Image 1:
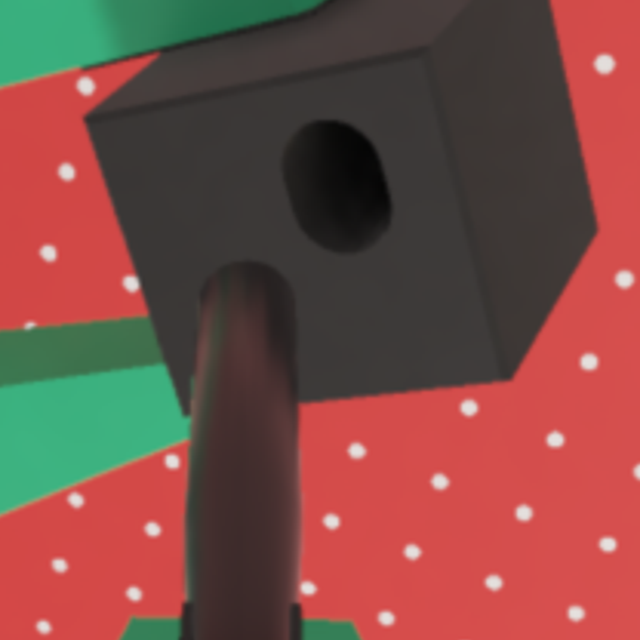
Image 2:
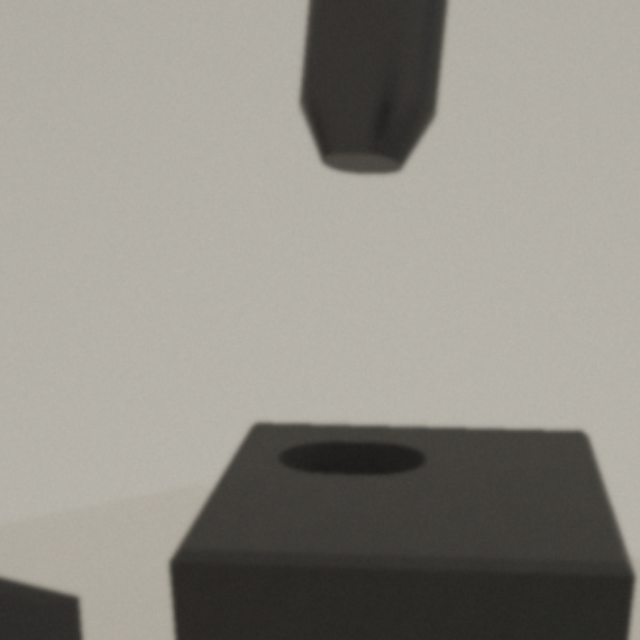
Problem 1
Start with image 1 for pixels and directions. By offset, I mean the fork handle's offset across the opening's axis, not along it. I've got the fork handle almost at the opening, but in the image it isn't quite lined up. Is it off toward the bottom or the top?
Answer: bottom

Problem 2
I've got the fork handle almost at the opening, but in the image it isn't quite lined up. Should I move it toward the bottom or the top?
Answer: top

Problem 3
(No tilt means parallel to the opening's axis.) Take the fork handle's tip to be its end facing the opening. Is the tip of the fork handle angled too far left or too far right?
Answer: Too far left

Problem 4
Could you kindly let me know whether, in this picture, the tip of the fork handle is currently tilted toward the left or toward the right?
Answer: The tip is tilted toward the left.

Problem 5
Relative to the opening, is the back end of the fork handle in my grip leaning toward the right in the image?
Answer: Yes

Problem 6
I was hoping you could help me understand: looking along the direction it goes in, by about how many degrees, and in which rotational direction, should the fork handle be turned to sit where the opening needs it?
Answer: 18.8° counterclockwise

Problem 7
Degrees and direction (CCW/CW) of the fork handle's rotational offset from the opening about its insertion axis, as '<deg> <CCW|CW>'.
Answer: 18.8 CW

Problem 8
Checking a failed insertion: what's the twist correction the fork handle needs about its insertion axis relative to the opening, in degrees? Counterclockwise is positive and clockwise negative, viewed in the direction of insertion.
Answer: 18.8°
